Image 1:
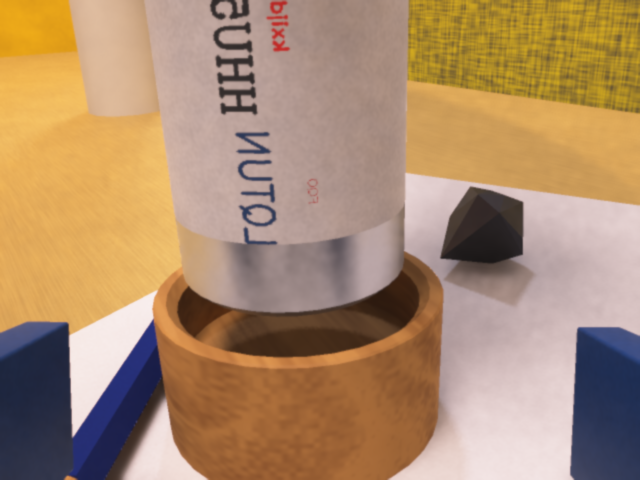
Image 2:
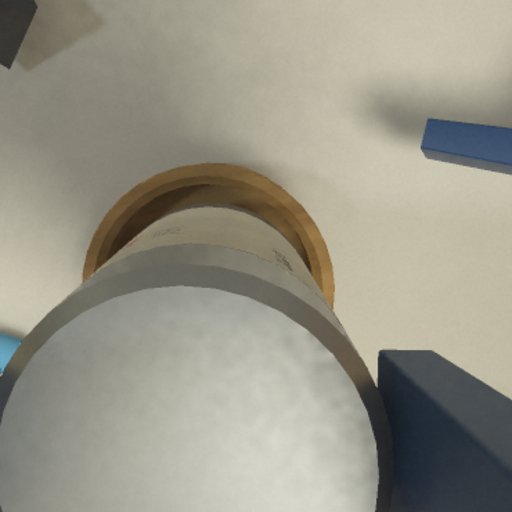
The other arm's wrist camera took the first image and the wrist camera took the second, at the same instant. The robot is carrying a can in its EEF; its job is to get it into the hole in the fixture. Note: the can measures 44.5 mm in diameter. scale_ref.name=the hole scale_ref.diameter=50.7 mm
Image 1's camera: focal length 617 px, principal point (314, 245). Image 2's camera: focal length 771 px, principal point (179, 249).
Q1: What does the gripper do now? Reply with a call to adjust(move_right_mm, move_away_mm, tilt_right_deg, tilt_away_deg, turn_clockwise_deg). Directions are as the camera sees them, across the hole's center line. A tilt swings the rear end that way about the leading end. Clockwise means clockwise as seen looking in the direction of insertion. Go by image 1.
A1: adjust(0.6, 1.6, 0, 1, 0)
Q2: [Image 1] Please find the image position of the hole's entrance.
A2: (298, 285)
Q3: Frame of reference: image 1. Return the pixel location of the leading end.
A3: (294, 267)
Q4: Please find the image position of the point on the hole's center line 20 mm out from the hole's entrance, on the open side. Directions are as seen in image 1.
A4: (293, 195)
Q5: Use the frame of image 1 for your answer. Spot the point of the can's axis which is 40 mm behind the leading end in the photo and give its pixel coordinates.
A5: (281, 65)
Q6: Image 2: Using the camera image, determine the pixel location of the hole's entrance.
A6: (206, 291)
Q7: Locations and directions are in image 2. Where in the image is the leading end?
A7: (211, 298)
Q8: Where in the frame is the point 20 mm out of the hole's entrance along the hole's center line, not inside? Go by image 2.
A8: (202, 307)
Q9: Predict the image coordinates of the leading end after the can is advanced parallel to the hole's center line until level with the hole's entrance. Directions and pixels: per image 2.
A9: (212, 294)
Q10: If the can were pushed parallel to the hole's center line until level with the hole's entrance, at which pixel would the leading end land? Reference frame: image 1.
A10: (295, 289)
